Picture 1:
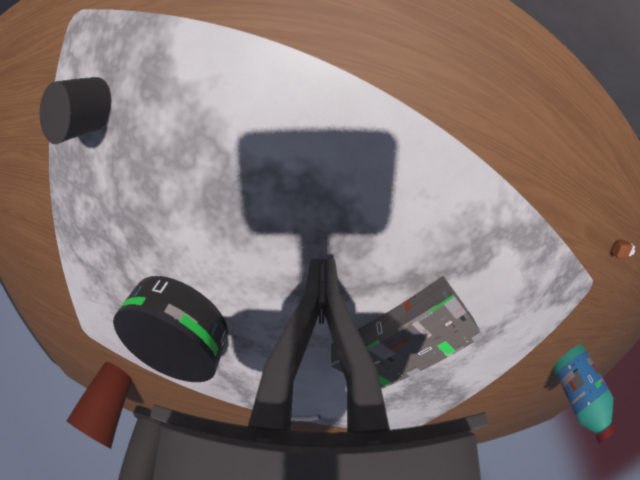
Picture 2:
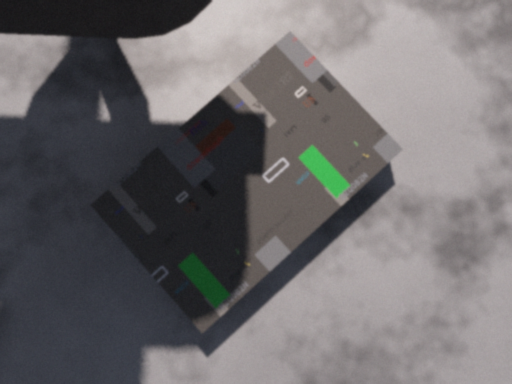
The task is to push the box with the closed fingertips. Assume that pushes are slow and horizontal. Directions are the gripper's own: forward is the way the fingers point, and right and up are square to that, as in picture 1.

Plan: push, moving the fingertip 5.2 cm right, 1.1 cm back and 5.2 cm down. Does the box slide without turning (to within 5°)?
Yes.
